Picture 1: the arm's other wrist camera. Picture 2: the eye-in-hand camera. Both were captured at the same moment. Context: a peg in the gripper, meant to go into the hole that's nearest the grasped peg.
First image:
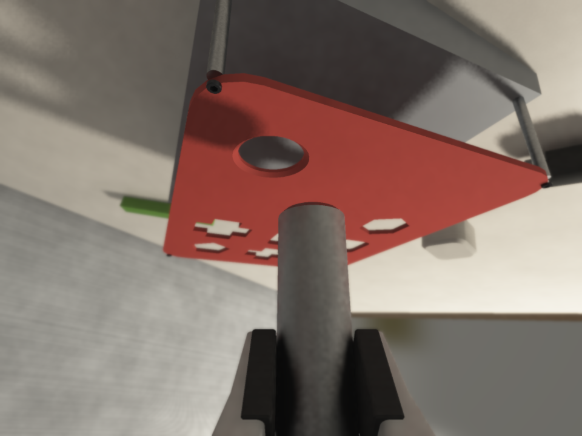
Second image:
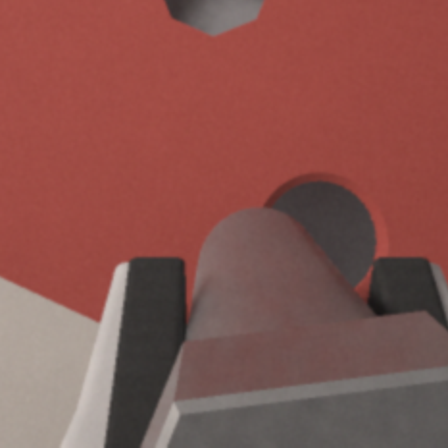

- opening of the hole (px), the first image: [271, 159]
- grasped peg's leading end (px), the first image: [311, 213]
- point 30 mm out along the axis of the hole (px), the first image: [269, 230]
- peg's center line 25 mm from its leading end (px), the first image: [312, 282]
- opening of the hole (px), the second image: [321, 241]
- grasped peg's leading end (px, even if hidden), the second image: [258, 269]
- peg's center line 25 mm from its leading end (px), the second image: [266, 299]
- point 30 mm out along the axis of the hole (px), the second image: [342, 266]
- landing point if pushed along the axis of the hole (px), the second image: [253, 249]
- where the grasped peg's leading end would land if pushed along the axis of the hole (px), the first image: [309, 156]

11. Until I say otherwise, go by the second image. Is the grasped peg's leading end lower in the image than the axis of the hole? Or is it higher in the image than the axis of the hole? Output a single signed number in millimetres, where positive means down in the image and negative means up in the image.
1.8

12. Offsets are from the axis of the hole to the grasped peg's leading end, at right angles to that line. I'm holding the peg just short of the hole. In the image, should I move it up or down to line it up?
up

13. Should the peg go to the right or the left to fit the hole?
It should go to the right.
